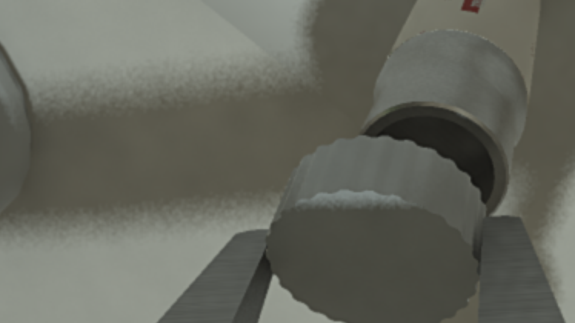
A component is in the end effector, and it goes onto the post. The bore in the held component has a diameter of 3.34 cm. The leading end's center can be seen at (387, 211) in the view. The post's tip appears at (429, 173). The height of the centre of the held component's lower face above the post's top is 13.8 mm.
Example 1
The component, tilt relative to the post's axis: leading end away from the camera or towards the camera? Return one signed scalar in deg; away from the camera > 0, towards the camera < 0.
-10

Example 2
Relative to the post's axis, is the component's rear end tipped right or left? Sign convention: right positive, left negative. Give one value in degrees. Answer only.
4

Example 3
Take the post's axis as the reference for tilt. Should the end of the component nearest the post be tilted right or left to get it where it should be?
right
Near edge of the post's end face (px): (451, 110)
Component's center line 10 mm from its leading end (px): (376, 252)
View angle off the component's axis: 48°
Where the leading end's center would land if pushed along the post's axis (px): (401, 171)
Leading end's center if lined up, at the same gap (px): (417, 213)
